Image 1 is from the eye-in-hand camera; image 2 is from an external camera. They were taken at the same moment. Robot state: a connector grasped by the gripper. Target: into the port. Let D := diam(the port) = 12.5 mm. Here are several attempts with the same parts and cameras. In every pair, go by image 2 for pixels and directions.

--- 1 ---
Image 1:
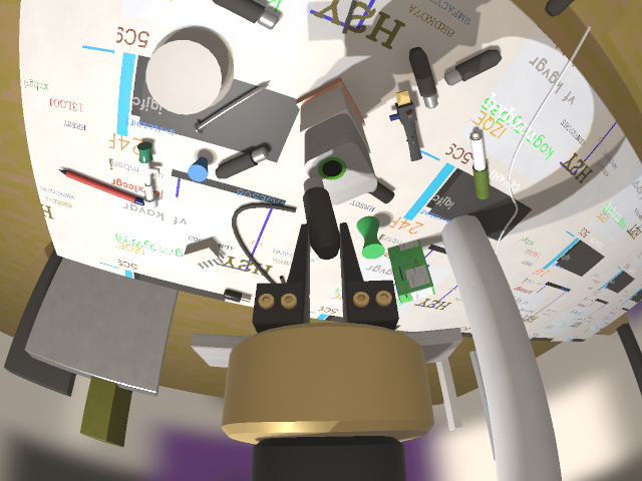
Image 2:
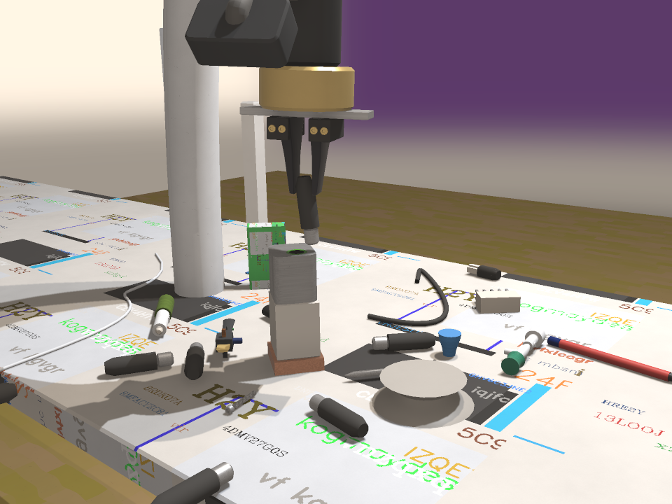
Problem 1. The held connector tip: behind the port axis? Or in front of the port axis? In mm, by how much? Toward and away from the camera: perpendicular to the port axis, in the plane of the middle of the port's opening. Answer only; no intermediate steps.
Behind, 1.6 mm
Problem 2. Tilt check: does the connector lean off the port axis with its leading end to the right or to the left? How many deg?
Right, 6°
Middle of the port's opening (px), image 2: (296, 251)
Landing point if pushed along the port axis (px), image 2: (312, 251)
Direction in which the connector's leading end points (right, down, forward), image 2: [0.12, 0.96, 0.24]
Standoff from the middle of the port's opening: 6.2 mm

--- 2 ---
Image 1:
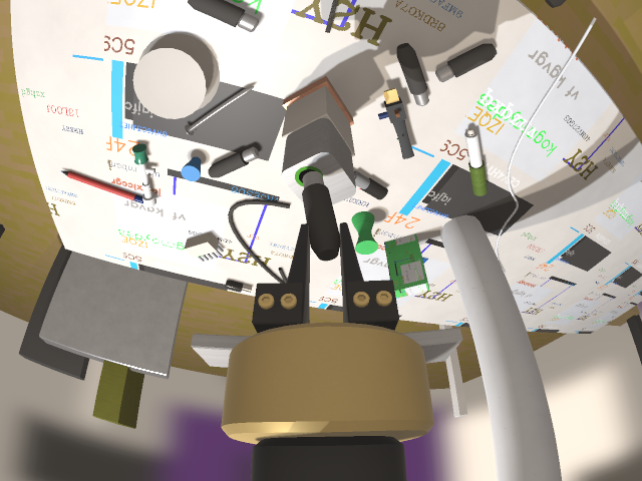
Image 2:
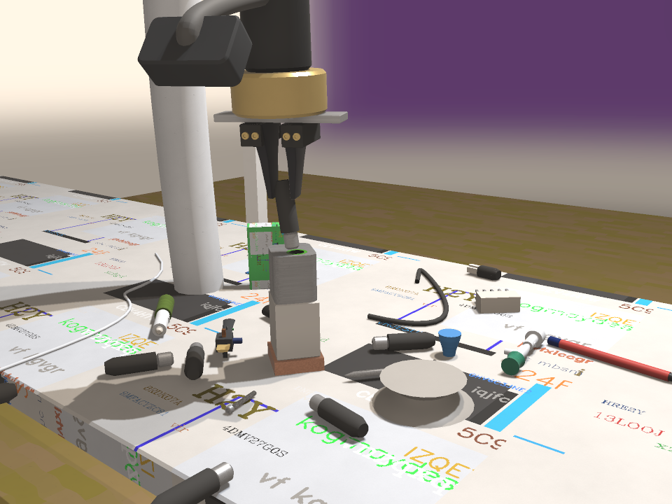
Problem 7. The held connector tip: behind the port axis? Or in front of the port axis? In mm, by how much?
In front, 2.5 mm
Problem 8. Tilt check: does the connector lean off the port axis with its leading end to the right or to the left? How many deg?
Right, 7°
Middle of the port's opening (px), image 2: (296, 251)
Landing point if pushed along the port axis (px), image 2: (292, 252)
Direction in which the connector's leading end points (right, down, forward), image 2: [0.14, 0.98, 0.17]
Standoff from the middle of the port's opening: 3.8 mm

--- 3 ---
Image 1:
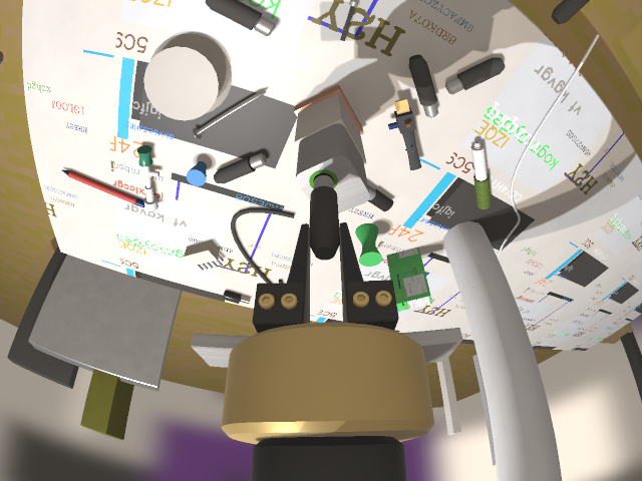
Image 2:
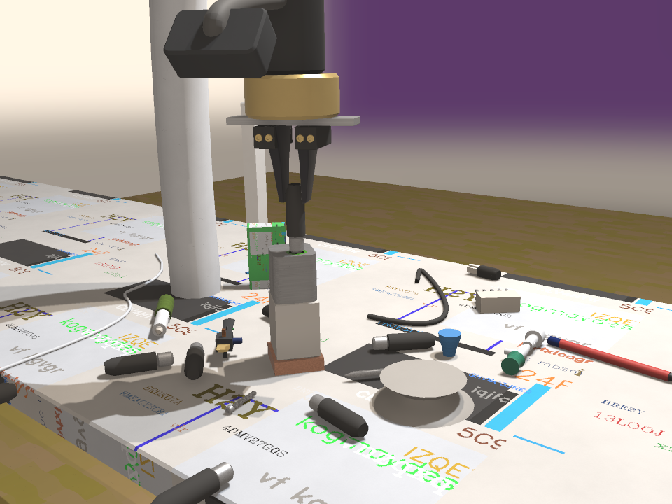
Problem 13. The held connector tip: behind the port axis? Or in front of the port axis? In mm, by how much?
0.0 mm
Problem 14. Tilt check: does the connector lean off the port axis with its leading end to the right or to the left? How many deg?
0°
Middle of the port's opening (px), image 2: (296, 251)
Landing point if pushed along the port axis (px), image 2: (296, 251)
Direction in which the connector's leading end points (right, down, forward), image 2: [0.01, 0.97, 0.26]
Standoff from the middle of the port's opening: 0.1 mm

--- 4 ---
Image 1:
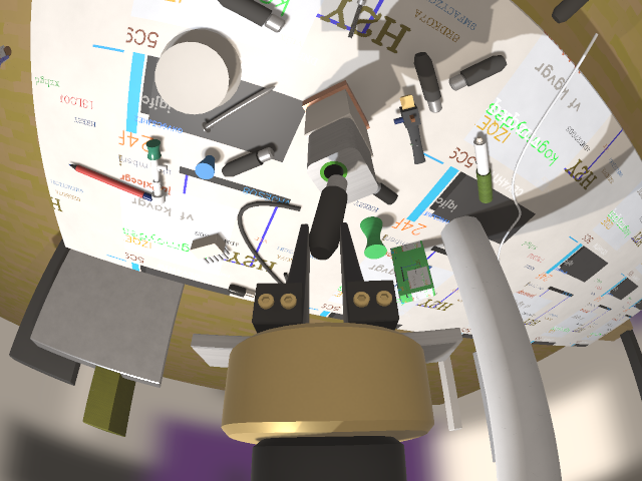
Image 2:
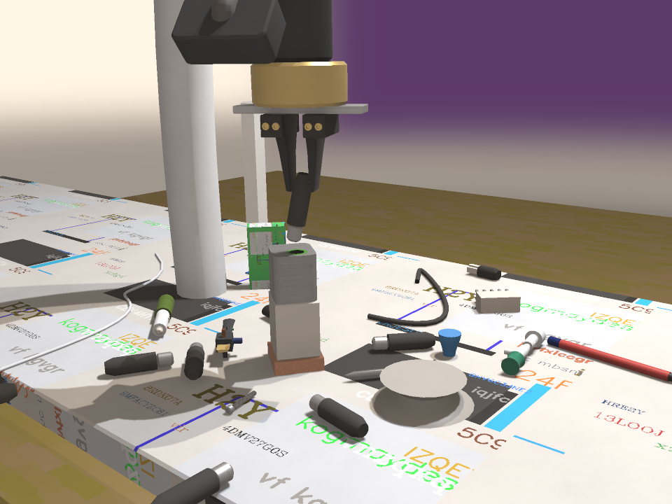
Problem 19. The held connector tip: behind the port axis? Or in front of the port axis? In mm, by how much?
In front, 0.2 mm
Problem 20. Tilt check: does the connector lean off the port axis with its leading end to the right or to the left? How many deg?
Left, 11°
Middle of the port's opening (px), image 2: (296, 251)
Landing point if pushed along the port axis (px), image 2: (293, 252)
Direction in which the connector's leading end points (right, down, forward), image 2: [-0.18, 0.94, 0.29]
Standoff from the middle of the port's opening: 9.9 mm

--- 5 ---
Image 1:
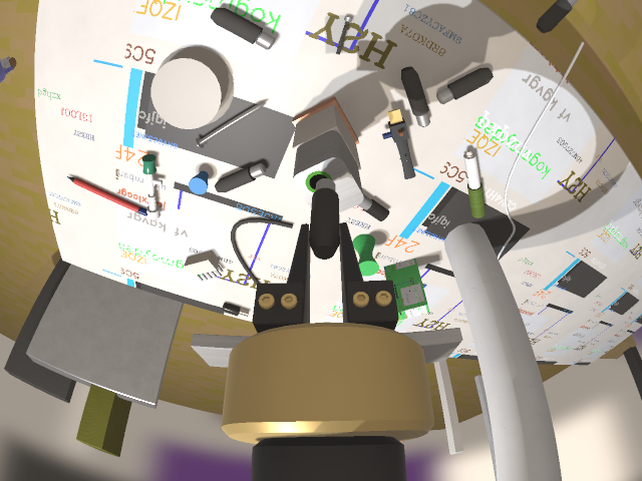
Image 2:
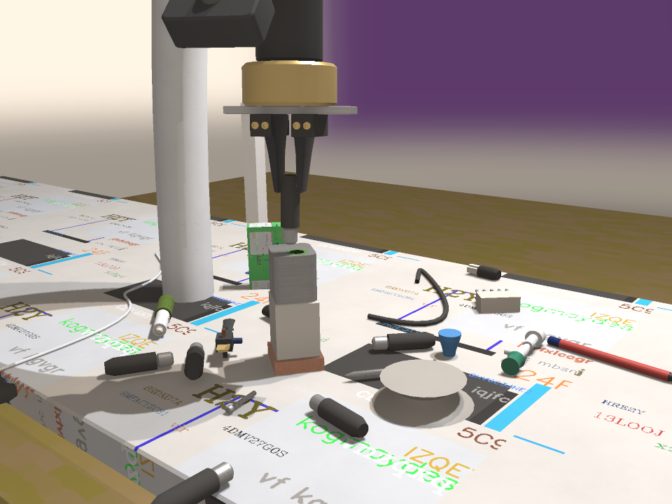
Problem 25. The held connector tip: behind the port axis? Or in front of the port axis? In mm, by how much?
In front, 2.2 mm
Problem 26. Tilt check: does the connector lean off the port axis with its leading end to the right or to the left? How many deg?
Left, 2°
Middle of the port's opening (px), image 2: (296, 251)
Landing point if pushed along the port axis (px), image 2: (290, 252)
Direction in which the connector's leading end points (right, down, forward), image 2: [-0.02, 0.97, 0.25]
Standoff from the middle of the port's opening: 8.0 mm
